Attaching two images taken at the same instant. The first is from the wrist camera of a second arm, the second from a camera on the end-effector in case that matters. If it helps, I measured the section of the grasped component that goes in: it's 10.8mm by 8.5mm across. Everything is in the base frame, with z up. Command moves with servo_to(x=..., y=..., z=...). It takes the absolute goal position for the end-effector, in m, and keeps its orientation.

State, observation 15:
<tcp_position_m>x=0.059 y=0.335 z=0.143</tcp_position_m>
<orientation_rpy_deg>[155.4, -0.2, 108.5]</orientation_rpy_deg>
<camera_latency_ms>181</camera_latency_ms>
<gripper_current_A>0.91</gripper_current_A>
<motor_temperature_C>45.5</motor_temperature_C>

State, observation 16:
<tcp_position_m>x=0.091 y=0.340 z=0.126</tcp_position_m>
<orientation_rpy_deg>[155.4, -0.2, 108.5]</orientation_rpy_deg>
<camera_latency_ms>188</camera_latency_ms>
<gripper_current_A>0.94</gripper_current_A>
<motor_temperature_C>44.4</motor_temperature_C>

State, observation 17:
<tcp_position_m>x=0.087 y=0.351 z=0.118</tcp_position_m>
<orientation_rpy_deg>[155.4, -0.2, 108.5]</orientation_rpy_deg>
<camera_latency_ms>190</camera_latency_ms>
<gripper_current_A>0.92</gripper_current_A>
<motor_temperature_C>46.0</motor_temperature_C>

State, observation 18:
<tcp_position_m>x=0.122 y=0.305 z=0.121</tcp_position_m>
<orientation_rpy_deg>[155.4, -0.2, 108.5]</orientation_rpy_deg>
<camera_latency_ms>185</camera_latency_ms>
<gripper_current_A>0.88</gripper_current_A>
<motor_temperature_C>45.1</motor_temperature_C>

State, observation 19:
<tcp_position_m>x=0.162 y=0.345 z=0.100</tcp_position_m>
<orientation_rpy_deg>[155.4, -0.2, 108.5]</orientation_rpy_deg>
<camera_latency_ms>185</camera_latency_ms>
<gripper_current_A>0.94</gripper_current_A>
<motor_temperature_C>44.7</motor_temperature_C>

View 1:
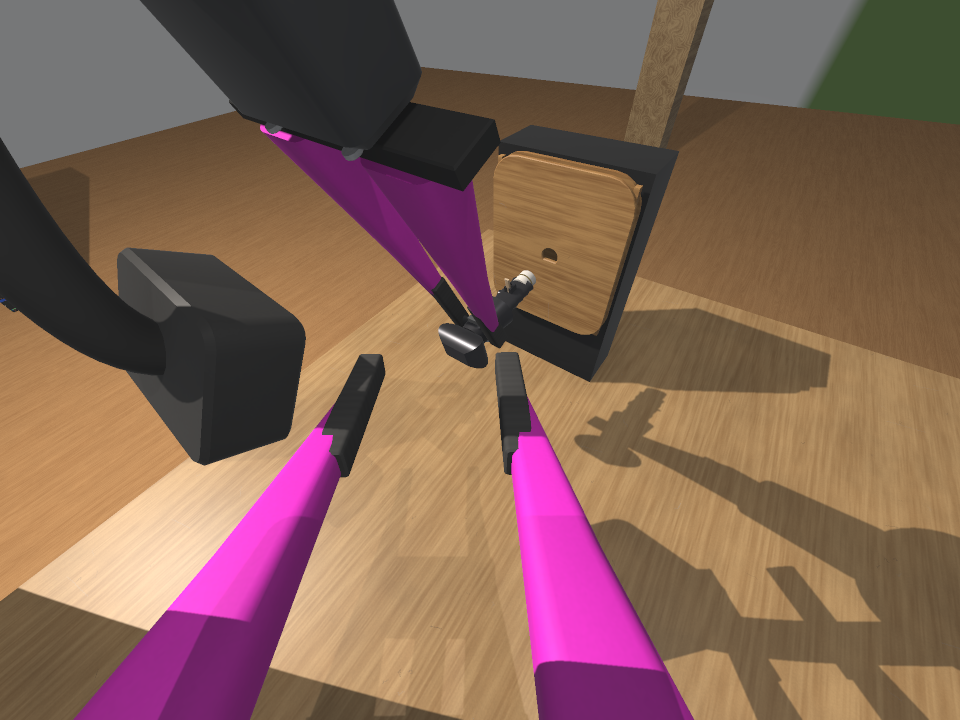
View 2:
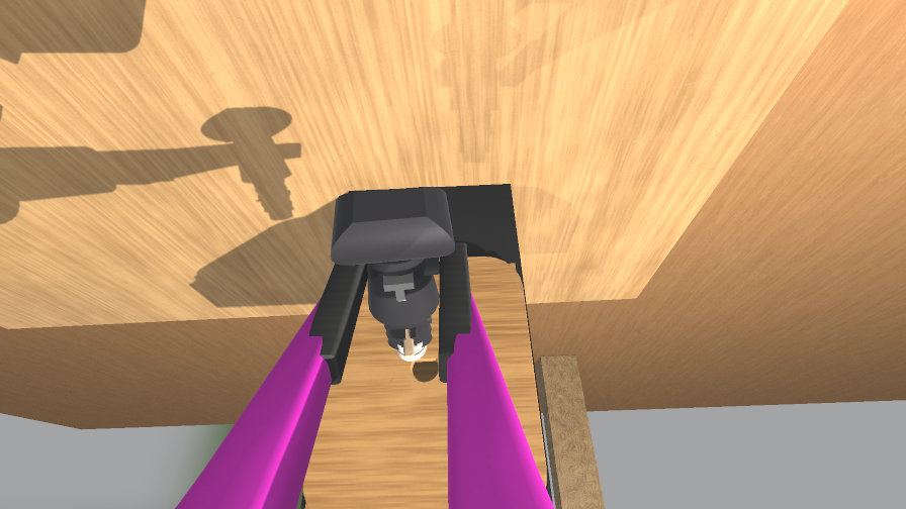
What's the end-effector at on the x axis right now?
0.162
